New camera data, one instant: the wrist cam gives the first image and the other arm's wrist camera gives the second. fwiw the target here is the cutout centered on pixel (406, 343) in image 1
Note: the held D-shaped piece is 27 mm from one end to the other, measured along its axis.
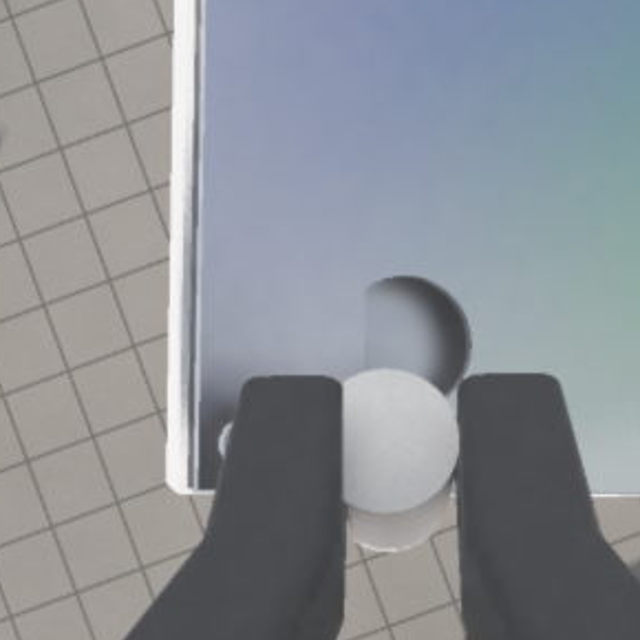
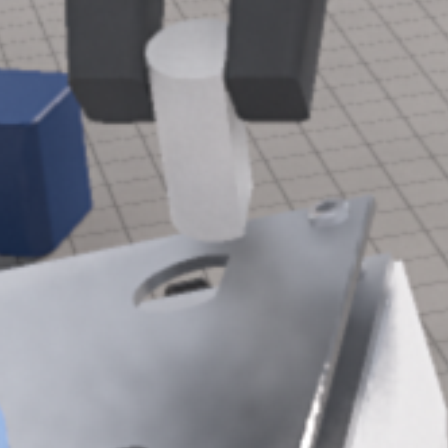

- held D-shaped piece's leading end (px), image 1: x=388, y=491
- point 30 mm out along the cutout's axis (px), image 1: x=481, y=328
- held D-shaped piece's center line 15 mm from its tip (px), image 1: x=387, y=465
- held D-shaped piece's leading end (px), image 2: x=220, y=210
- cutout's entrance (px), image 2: x=188, y=282
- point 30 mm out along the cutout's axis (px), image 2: x=116, y=77
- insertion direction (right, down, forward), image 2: [0.26, 0.85, 0.46]
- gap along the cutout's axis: 2 mm
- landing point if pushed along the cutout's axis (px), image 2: x=225, y=224
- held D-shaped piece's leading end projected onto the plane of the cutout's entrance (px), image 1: x=384, y=489
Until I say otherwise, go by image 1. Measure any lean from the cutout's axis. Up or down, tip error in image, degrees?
Down 14°
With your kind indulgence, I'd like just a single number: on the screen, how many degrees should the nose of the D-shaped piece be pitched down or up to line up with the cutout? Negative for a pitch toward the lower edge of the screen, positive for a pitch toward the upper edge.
+14°
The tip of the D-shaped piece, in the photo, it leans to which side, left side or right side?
right
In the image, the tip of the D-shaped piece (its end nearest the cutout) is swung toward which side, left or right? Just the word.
right
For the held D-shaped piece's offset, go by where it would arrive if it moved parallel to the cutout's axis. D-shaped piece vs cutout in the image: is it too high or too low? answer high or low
low
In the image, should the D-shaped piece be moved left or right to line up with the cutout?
Right
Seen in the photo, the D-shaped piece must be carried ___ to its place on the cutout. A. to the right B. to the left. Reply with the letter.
A
